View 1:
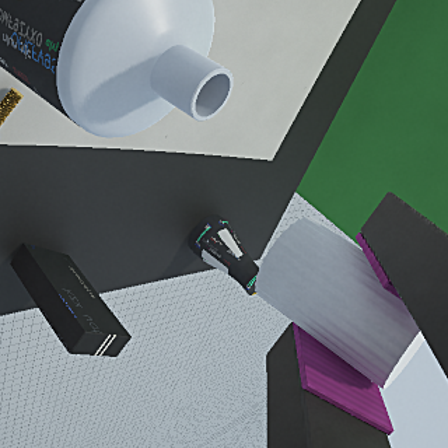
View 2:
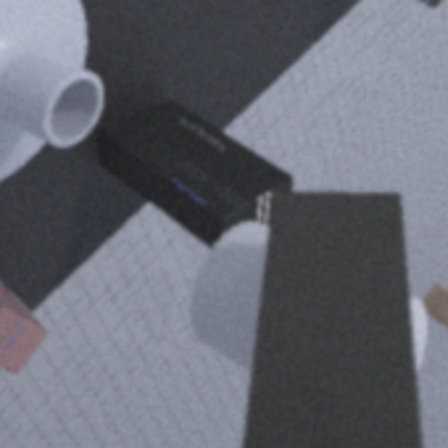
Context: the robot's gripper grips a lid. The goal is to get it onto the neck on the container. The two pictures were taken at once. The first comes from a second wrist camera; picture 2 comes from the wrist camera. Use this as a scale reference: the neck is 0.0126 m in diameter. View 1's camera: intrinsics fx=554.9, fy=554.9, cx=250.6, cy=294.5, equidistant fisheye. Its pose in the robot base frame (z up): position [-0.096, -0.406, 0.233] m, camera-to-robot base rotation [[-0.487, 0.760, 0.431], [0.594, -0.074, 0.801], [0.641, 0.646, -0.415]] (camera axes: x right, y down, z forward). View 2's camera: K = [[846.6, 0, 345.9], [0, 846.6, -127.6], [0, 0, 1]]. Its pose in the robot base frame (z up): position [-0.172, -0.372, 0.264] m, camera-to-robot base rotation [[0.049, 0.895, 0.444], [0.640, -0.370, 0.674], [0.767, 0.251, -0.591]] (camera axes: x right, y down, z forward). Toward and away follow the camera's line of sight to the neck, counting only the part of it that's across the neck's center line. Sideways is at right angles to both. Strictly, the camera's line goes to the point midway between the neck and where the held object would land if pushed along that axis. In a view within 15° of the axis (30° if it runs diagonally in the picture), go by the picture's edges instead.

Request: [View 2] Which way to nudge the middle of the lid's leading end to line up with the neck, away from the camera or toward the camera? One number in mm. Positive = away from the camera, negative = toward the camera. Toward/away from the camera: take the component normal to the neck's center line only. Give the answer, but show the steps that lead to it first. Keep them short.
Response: View 2: leading end at (231, 281), neck at (75, 109)
View 1: leading end at (286, 257), neck at (213, 95)
Let g be the gap along the axis, d the offset away from view 2's camera, and s the offset downward in view 2
s ≈ 13.0 mm
In view 2 it looks 32.4 mm out along the axis: 0.75 g + 0.66 d - 0.04 s = 32.4
In view 1 it looks 17.8 mm across the axis (down is positive): 0.73 d + 0.69 s = 17.8
Solving: g = 33.2 mm, d = 12.1 mm
Final answer: -12.1

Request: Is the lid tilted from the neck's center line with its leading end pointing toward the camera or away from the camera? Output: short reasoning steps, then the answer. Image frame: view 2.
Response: Leading end at (231, 281)
10 mm back along its center line: (283, 308)
If it were straight, that would be at (286, 308)
The difference has a component of 2.6 px toward the camera
At about 2.88 px/mm, that's 2.6 / 2.88 = 0.9 mm
Its rear end leans asin(0.9 / 10) = 5° that way, so its leading end points away from the camera
Final answer: away
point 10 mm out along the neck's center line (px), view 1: (248, 117)
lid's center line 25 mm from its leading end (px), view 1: (395, 334)
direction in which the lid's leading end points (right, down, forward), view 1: [-0.74, -0.56, 0.37]
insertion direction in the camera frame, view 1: [-0.74, -0.60, 0.29]
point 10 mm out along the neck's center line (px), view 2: (119, 128)
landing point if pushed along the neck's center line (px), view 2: (78, 203)
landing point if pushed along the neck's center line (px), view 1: (165, 165)

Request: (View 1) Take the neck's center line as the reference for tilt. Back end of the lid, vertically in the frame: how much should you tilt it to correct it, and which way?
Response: 3°, down

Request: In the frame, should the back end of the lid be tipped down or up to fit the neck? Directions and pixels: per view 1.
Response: down
